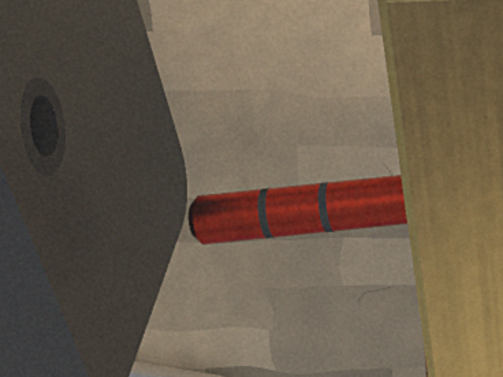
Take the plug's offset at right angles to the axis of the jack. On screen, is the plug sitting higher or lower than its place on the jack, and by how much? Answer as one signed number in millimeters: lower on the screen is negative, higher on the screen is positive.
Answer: -12.0 mm

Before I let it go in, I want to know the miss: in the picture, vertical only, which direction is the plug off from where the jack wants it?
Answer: Down

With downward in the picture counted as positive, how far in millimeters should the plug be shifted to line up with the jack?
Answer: -12.0 mm

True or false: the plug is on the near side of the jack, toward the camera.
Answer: False

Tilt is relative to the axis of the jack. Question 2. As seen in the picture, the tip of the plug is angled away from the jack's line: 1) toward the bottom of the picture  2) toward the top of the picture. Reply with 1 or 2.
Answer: 1

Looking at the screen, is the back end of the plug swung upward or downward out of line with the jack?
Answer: upward

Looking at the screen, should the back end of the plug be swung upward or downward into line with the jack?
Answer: downward
